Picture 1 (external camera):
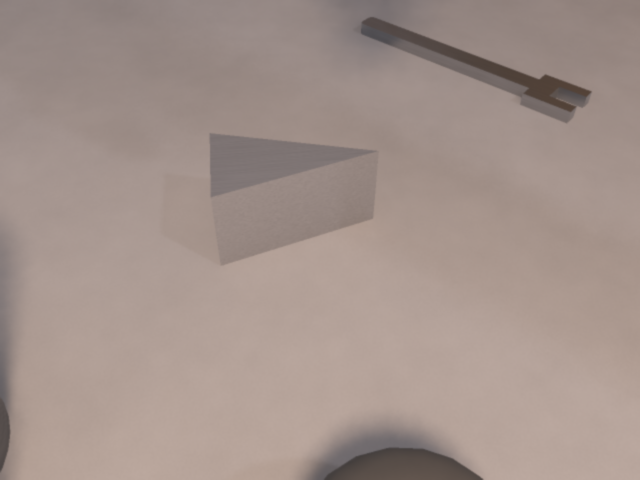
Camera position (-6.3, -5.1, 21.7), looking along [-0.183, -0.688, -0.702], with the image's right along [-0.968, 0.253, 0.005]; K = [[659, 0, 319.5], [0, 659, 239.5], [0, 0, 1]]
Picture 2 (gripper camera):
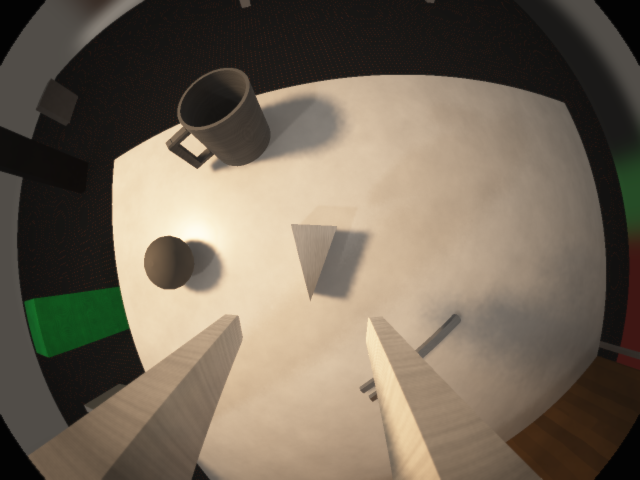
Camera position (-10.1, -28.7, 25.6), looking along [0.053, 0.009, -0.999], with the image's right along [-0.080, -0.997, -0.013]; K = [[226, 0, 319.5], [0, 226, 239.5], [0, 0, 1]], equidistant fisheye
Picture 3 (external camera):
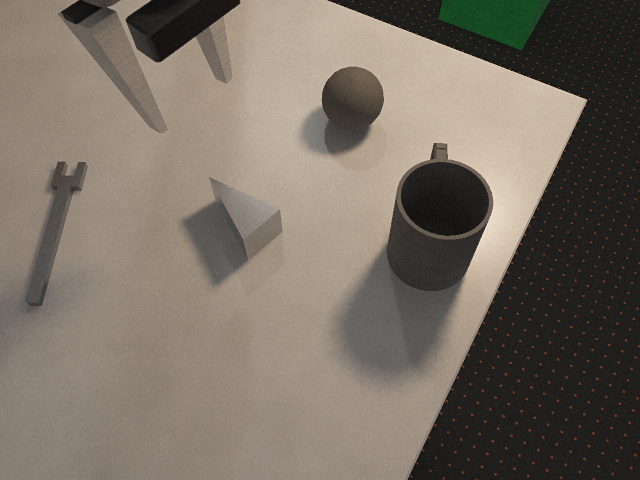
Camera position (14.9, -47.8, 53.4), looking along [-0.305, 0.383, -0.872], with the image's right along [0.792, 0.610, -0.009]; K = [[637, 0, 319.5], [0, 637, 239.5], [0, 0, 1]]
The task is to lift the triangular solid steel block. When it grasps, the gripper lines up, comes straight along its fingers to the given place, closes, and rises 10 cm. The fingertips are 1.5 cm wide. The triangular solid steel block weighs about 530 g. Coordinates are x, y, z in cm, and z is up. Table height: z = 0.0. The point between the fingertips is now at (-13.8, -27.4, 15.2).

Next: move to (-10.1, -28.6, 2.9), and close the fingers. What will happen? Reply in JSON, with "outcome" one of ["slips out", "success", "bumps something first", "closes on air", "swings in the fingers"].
{"outcome": "success"}
